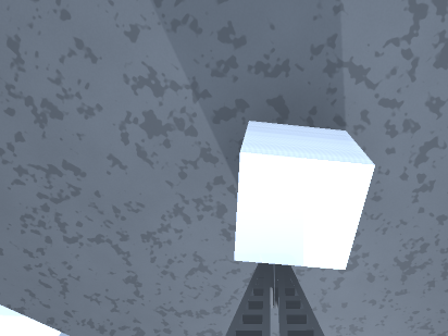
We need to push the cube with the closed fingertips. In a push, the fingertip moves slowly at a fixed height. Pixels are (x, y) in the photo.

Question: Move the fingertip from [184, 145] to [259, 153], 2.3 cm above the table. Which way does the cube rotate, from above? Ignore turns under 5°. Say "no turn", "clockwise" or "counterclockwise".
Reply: clockwise
